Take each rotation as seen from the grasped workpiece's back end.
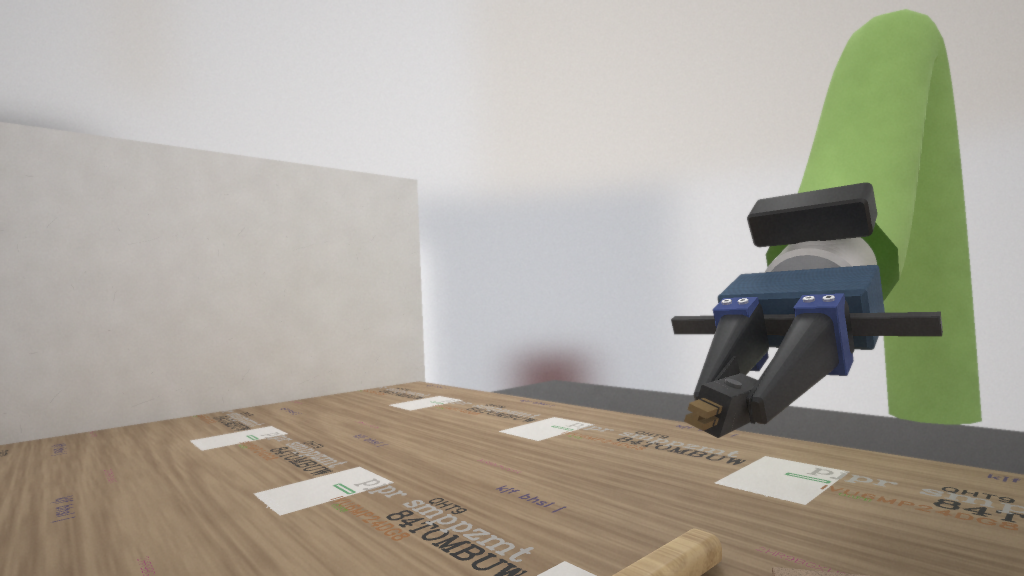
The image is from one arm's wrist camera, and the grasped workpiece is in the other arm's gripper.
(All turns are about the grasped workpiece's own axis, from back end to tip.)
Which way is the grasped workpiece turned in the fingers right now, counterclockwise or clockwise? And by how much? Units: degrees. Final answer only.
20° counterclockwise
